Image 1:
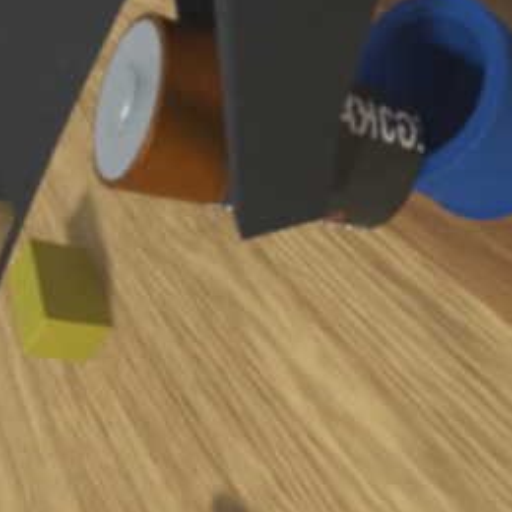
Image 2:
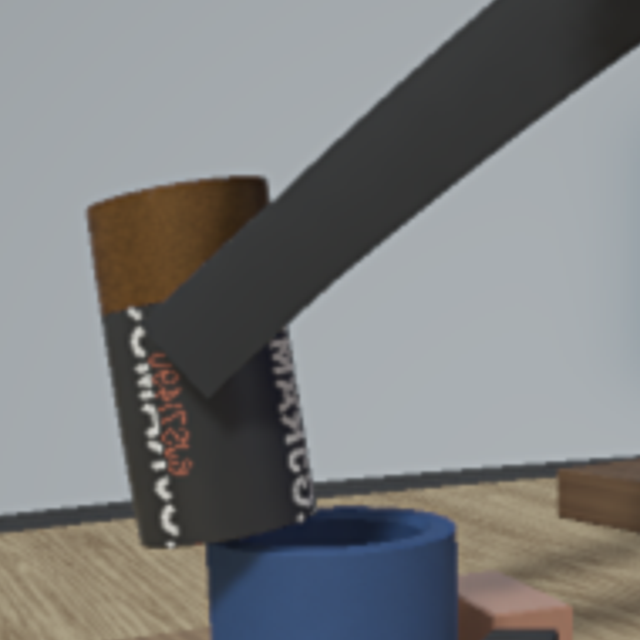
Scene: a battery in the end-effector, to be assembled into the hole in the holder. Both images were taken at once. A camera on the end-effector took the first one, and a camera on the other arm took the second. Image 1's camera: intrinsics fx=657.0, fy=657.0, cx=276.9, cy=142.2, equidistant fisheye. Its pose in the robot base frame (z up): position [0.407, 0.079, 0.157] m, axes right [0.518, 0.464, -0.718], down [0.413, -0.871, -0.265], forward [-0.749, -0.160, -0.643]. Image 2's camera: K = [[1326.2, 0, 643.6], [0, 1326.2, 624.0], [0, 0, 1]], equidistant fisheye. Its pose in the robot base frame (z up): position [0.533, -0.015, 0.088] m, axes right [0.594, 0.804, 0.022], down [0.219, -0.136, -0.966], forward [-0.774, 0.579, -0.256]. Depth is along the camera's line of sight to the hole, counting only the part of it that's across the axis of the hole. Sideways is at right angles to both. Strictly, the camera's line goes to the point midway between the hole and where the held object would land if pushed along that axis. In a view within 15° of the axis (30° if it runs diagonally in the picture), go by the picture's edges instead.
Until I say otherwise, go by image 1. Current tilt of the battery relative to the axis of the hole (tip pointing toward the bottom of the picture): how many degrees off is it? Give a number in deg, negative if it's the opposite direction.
-6

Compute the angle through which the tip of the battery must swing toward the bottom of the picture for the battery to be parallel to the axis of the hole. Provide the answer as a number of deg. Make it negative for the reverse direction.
+6

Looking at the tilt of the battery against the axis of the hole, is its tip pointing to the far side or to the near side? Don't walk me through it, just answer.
near side

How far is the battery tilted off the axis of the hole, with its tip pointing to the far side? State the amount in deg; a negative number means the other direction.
-5
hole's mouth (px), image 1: (415, 81)
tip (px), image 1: (370, 159)
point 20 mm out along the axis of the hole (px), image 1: (360, 50)
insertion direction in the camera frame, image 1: [0.72, 0.27, 0.64]
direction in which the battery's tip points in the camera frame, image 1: [0.81, 0.19, 0.56]
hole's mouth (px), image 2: (330, 527)
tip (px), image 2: (229, 528)
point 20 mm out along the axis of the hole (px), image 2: (328, 421)
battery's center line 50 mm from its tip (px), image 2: (184, 253)
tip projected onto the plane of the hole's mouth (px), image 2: (229, 540)
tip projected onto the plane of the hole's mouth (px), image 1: (376, 162)

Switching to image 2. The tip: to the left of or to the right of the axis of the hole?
left

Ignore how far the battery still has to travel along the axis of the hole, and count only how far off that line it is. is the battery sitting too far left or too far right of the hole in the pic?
too far left
